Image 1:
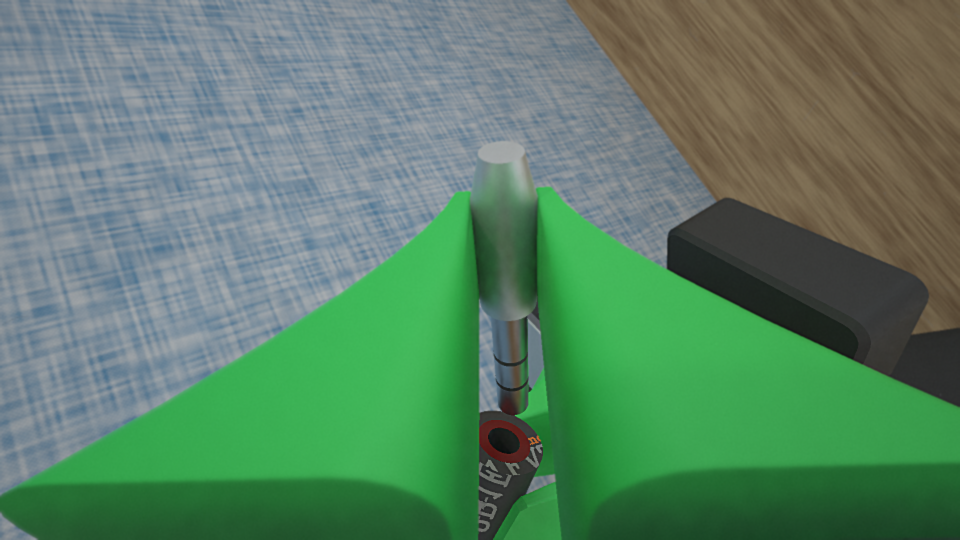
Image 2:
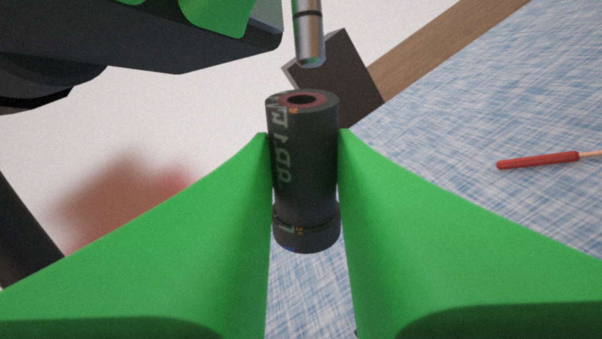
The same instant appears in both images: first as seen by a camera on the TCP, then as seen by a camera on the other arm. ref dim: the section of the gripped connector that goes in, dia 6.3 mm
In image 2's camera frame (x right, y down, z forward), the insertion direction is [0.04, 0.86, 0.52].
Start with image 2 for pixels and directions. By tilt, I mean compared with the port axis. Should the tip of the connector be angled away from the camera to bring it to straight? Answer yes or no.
yes

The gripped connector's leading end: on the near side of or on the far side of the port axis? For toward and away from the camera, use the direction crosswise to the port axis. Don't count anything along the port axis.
near side

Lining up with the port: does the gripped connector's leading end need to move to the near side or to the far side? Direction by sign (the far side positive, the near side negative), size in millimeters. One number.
1.1

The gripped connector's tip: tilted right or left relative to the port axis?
right

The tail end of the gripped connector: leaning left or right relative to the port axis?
left
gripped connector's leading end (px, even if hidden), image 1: (513, 404)
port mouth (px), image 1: (504, 440)
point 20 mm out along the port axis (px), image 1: (534, 365)
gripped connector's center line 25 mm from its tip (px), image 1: (509, 320)
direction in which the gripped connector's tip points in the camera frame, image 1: [0.07, 0.75, 0.65]
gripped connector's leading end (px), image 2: (311, 65)
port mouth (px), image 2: (301, 99)
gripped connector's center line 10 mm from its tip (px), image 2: (307, 16)
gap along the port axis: 7.7 mm
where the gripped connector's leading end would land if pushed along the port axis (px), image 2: (311, 100)
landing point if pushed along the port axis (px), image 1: (502, 431)

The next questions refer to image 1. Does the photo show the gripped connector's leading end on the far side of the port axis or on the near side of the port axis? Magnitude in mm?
2.4 mm to the far side

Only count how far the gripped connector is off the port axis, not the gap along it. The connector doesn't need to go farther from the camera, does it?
No, it doesn't.

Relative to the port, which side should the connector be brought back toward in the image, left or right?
Right

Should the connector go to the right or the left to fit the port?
It should go to the right.
